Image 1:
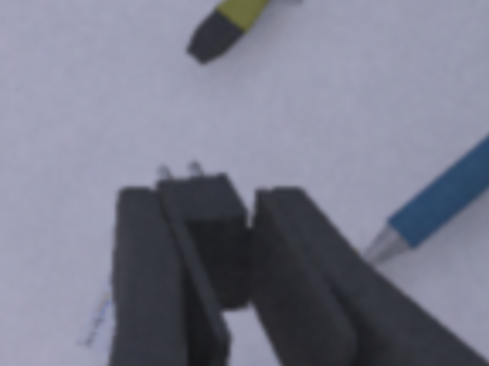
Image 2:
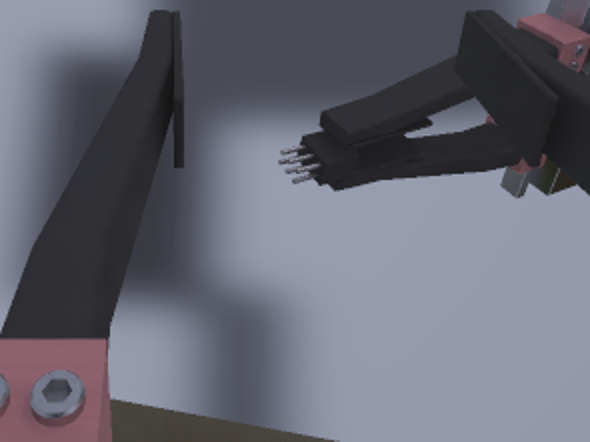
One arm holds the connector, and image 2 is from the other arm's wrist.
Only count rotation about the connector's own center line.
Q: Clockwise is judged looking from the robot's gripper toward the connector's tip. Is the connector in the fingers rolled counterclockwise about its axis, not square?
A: yes

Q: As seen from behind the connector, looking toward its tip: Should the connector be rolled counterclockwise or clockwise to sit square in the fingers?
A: clockwise

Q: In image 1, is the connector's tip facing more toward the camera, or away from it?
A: away
